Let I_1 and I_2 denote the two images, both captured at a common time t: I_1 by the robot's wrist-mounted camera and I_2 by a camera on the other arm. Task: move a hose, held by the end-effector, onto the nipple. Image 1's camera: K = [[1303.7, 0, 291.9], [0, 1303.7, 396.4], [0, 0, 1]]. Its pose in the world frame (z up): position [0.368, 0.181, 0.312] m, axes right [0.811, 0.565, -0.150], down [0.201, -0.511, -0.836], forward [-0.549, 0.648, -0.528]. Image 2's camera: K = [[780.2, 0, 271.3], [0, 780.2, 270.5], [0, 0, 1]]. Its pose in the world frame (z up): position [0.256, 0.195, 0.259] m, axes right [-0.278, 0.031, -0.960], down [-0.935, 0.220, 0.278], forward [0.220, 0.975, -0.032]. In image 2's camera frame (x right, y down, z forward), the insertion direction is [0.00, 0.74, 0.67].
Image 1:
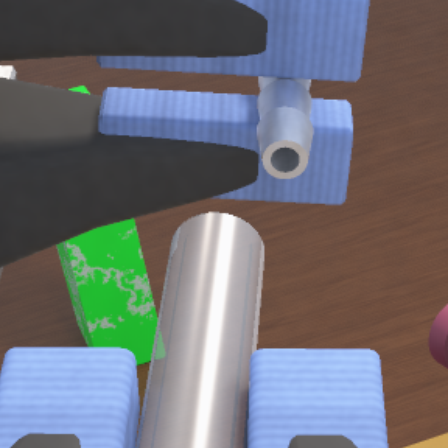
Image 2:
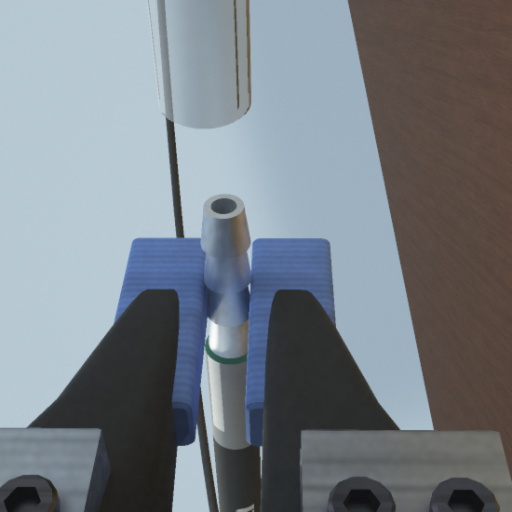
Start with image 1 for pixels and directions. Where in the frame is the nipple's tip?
[285, 159]
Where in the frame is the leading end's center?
[218, 249]
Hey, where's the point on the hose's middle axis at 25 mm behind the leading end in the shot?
[194, 429]
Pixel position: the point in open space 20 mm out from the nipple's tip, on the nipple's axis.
[286, 273]
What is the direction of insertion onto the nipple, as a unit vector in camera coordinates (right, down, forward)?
[-0.01, -0.68, 0.73]
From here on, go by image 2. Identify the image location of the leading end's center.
[205, 104]
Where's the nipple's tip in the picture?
[223, 206]
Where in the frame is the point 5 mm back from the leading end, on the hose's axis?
[202, 58]
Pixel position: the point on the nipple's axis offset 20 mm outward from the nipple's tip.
[215, 51]
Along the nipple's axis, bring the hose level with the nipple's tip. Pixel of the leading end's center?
[214, 241]
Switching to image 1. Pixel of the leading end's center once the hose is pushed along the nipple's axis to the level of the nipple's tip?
[223, 150]
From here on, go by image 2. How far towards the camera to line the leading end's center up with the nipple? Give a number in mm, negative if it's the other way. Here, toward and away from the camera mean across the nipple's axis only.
-6.5
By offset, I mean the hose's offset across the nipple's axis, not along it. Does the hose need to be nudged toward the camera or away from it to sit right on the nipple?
Away from it
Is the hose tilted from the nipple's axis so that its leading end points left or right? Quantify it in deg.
0°
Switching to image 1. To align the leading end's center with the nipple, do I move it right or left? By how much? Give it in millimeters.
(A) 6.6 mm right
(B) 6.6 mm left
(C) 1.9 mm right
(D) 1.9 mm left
A
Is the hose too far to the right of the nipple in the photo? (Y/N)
N
